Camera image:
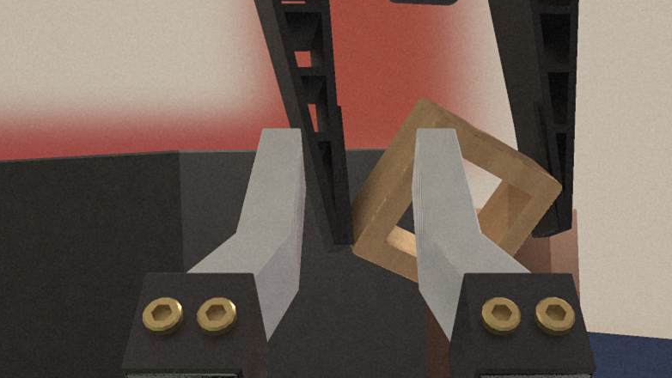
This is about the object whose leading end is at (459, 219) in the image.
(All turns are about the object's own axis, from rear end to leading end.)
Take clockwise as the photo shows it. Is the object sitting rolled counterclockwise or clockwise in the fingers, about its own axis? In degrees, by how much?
Clockwise, 29.7°
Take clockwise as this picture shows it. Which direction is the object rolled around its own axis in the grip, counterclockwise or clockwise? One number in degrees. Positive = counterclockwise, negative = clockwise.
-29.7
